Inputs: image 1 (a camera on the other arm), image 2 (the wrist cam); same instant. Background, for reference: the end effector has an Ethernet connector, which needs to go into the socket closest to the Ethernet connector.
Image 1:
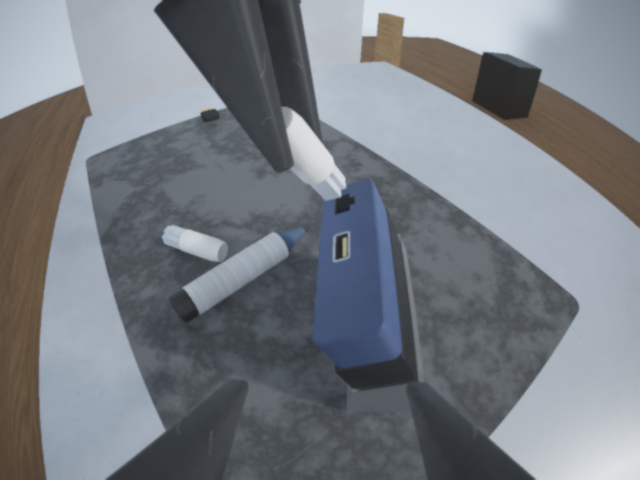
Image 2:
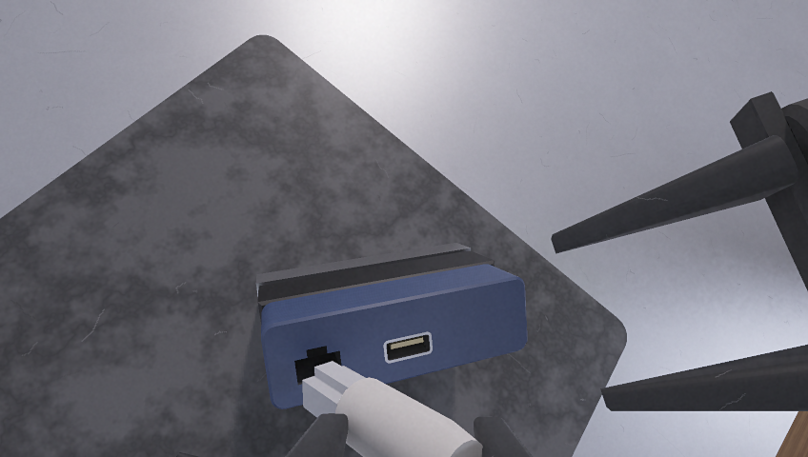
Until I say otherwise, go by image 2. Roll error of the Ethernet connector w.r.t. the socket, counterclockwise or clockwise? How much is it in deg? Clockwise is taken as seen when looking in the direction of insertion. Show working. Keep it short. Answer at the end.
Across its tip, its midline runs from (323, 368) to (324, 402)
Matched to the socket, that would run from (321, 368) to (325, 401)
So it's rolled about 6° clockwise
Answer: 6° clockwise
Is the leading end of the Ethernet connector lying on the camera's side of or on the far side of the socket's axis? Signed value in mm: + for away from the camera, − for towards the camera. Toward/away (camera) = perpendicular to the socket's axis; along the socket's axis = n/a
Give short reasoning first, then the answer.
Image 2: tip at (323, 385), socket at (319, 367)
Image 1: tip at (332, 186), socket at (342, 203)
Let g be the gap along the axis, d the offset away from image 2's camera, and s the offset to the right in image 2
s ≈ 0.0 mm
In image 2 it looks 4.3 mm out along the axis: 0.44 g + 0.9 d = 4.3
In image 1 it looks 8.0 mm out along the axis: 0.82 g + 0.1 d - 0.56 s = 8.0
Solving: g = 9.8 mm, d = 0.0 mm
Answer: 0.0
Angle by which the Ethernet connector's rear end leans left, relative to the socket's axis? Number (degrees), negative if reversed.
-24
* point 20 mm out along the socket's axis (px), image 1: (322, 166)
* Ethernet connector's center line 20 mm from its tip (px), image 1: (310, 161)
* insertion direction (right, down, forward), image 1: [0.42, 0.66, 0.62]
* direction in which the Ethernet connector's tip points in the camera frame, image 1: [0.41, 0.31, 0.85]
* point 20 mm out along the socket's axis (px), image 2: (329, 407)
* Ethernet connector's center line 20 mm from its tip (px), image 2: (373, 418)
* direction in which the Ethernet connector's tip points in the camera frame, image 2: [-0.66, -0.08, 0.74]
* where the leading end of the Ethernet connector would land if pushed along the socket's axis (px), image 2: (319, 368)
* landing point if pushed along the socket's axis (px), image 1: (342, 203)
